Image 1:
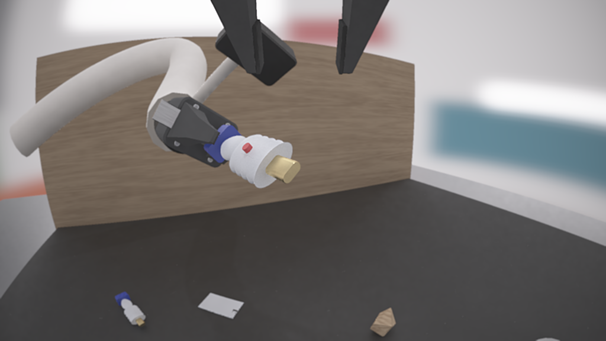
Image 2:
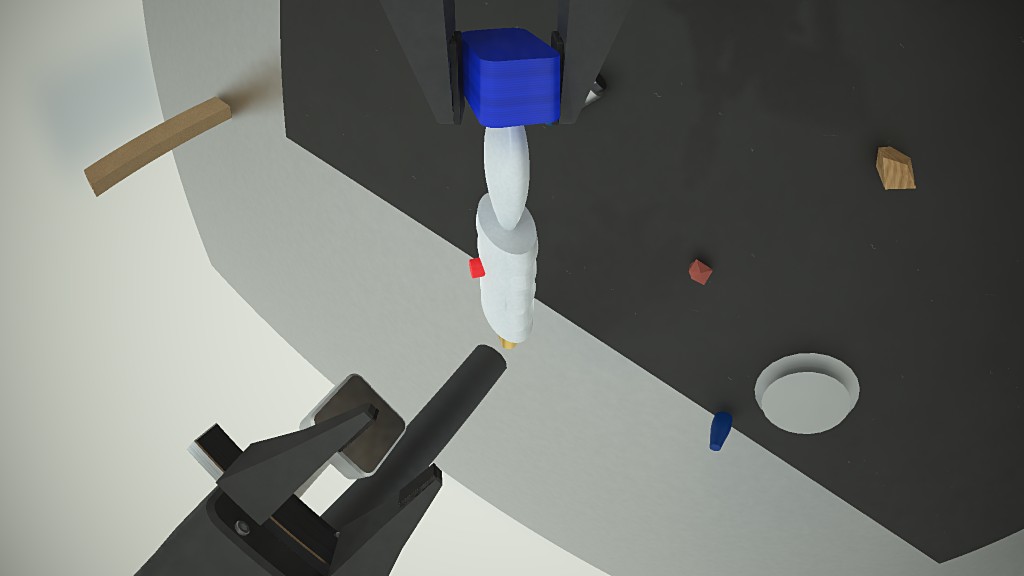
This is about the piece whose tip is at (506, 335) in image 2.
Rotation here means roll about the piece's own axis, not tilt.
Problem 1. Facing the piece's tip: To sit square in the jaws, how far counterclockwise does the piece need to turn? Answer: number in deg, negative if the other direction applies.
16

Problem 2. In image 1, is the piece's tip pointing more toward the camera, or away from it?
toward
